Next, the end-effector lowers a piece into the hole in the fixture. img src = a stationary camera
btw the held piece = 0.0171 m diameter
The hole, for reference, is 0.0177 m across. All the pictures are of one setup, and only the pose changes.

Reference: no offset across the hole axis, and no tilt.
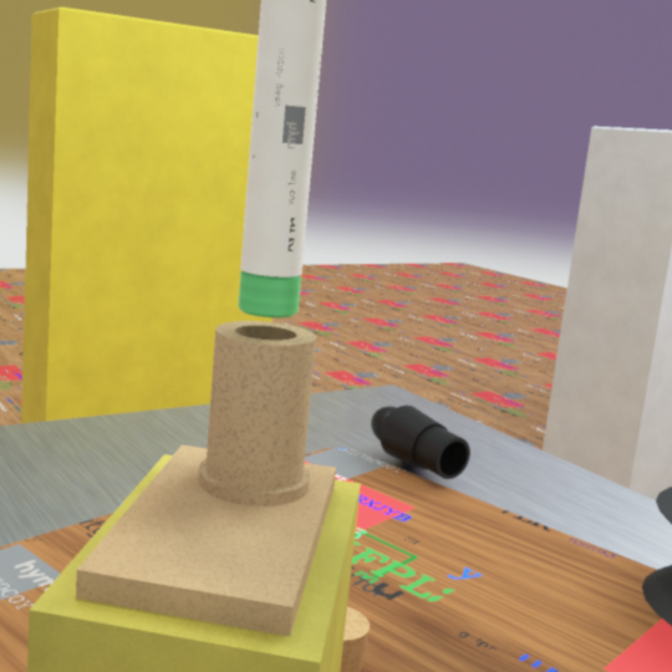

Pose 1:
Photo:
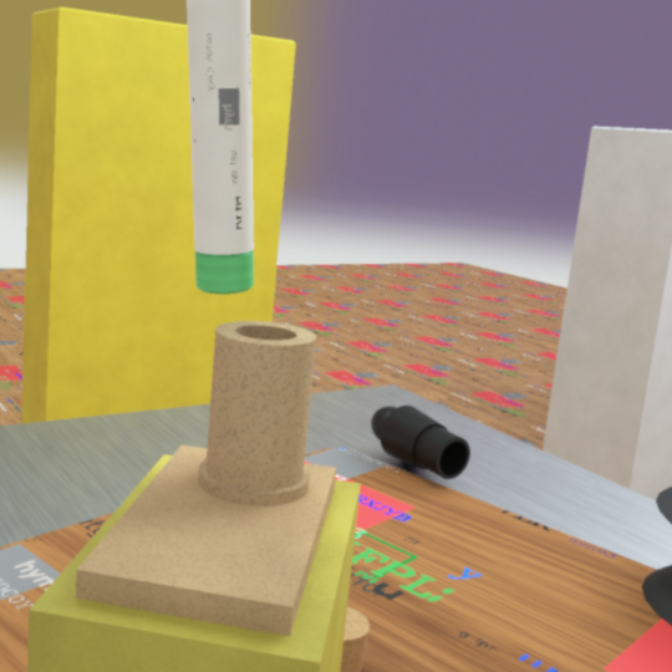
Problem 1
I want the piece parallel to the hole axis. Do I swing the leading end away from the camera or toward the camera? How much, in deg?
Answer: Toward, 3°
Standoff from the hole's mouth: 9.9 mm

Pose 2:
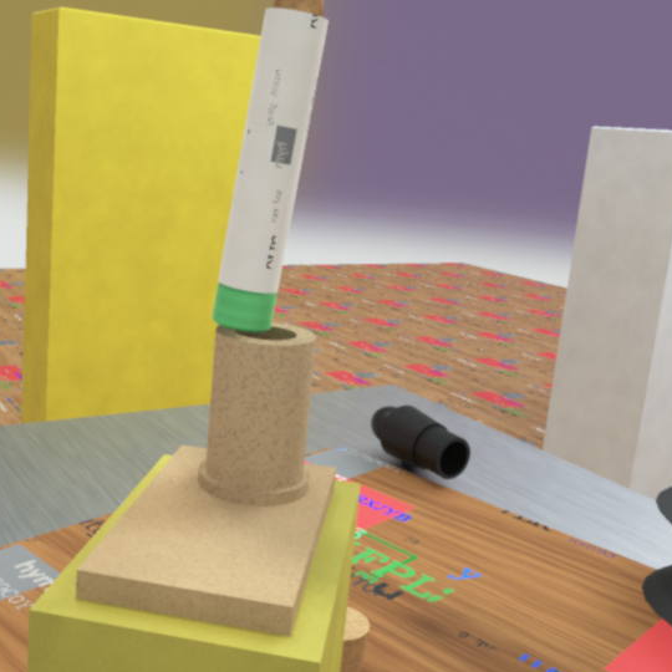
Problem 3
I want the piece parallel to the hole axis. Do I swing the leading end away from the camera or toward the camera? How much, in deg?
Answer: Away, 1°
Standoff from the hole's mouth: 0.9 mm
